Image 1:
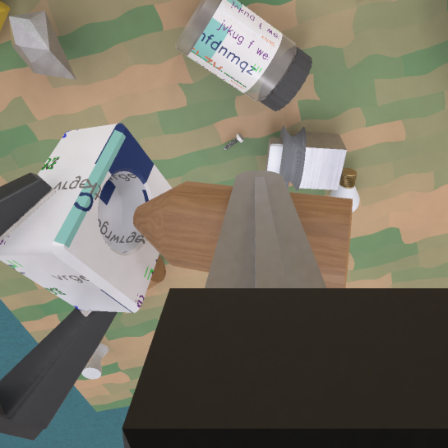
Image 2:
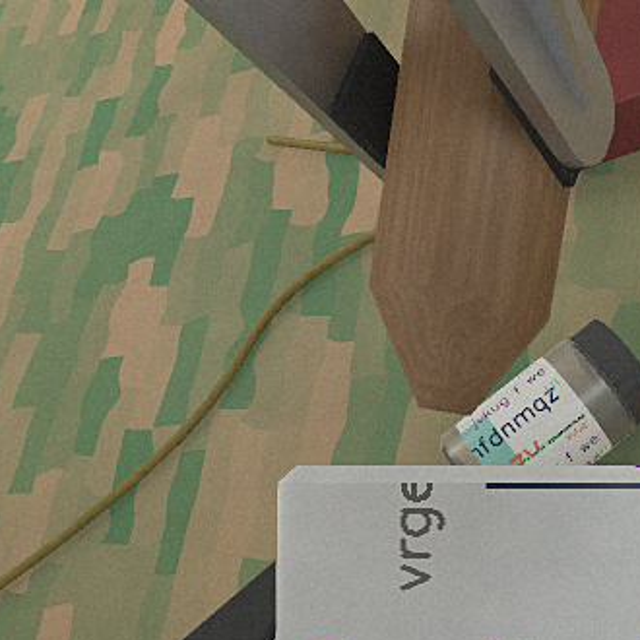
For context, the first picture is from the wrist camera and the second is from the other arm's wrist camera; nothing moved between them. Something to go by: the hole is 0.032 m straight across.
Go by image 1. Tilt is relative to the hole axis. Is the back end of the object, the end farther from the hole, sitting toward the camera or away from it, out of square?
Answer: Away from it
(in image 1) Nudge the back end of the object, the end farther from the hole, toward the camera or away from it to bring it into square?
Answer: Toward the camera
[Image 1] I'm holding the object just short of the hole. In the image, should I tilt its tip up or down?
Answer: Down
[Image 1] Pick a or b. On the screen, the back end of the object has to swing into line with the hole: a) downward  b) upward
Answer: b
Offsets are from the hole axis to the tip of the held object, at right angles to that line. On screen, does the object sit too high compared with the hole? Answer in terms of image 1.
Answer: No
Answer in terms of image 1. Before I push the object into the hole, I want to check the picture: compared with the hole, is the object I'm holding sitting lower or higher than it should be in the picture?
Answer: lower
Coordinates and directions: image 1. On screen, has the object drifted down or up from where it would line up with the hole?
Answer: Down
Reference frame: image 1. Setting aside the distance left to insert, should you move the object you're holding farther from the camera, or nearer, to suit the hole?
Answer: Farther
